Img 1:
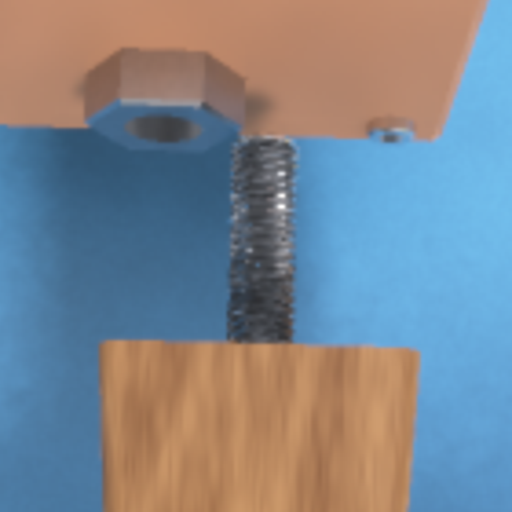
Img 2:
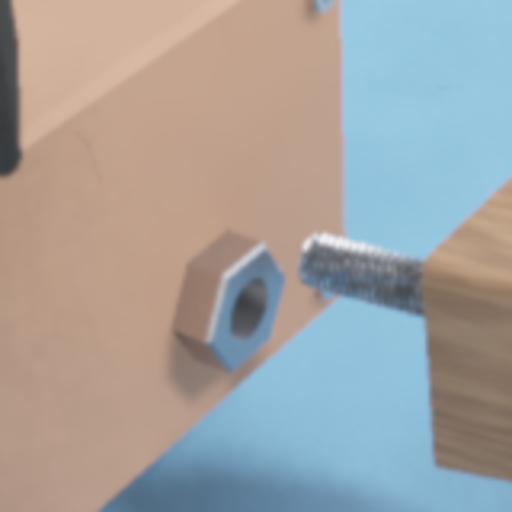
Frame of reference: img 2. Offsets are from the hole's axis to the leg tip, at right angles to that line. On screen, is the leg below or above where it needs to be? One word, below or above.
above
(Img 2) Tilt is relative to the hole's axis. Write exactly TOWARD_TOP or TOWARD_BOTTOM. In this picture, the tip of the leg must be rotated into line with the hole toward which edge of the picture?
TOWARD_TOP
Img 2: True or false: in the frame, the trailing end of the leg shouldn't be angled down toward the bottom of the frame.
False
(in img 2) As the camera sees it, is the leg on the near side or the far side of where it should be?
the far side
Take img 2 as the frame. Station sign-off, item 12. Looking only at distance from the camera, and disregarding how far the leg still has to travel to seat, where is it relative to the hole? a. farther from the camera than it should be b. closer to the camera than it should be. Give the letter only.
a
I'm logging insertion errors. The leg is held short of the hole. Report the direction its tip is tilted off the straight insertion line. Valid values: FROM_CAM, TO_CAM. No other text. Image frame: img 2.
FROM_CAM
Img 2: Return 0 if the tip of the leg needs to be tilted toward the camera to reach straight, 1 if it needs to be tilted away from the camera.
0
